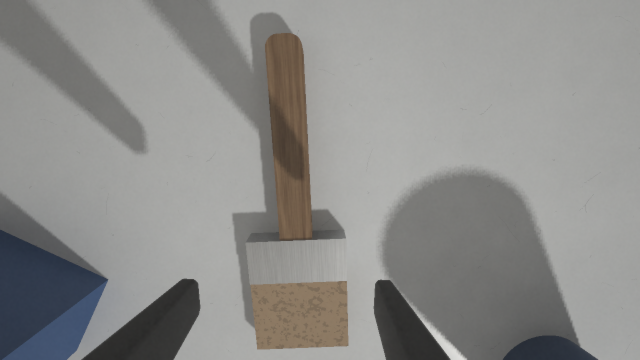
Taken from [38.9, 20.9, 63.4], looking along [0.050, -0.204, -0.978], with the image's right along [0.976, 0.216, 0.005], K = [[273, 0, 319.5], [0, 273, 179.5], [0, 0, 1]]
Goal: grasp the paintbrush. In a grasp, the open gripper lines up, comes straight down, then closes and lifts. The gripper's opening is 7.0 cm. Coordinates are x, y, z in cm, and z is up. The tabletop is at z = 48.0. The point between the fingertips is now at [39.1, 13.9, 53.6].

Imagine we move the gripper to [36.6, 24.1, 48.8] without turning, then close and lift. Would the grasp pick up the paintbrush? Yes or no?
Yes

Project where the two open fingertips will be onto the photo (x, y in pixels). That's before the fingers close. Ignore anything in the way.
[215, 44] and [357, 46]

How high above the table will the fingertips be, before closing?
0.8 cm

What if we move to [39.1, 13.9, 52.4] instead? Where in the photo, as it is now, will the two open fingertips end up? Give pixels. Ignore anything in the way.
[210, 278] and [368, 279]

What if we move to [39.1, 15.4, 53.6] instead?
[204, 262] and [384, 263]

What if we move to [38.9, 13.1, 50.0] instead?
[222, 265] and [353, 266]

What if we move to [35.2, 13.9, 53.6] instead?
[100, 276] and [278, 277]
